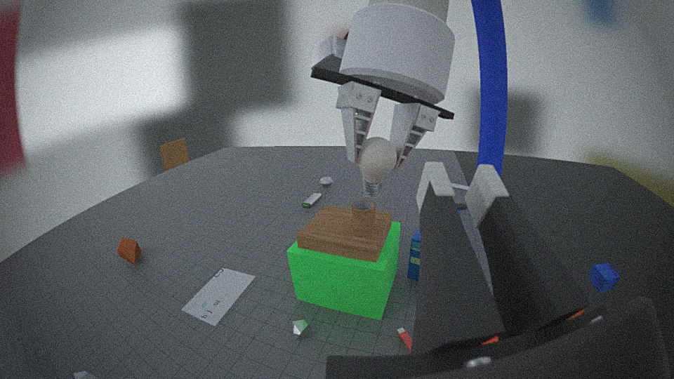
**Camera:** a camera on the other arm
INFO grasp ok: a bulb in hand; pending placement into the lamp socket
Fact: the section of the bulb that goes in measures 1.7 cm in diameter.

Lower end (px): [370, 192]
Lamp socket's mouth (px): [363, 205]
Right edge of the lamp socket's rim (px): [373, 205]
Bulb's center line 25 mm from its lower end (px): [374, 168]
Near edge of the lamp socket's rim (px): [363, 210]
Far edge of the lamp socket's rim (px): [363, 200]
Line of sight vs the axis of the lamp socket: 64°
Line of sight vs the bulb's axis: 49°
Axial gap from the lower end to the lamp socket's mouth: 0.0106 m
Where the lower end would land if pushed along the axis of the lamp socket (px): [370, 203]
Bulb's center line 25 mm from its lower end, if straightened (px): [370, 163]
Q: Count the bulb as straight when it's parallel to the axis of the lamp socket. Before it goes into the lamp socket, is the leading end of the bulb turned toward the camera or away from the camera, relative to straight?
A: away
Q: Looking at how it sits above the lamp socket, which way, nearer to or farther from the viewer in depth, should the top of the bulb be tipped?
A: Away from the viewer
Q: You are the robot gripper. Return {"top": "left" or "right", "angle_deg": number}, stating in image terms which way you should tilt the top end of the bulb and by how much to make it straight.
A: {"top": "left", "angle_deg": 8}
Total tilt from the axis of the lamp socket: 20°
